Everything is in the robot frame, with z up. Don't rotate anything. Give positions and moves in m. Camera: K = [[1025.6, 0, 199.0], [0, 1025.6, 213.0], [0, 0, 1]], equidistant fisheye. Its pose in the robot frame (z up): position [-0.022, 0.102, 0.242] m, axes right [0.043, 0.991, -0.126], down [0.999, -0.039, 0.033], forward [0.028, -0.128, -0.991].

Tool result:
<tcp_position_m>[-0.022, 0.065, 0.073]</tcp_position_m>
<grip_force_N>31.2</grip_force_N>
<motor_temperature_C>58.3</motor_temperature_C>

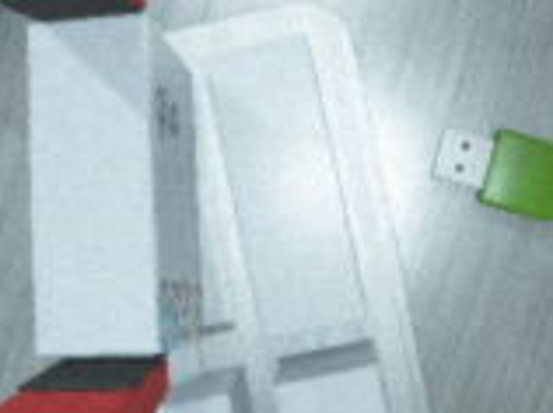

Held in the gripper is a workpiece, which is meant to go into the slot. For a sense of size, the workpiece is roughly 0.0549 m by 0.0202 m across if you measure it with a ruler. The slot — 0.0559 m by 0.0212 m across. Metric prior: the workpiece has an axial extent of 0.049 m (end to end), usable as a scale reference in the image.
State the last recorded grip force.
31.2 N
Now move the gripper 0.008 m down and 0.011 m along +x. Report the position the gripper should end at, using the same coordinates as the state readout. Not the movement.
[-0.011, 0.065, 0.065]
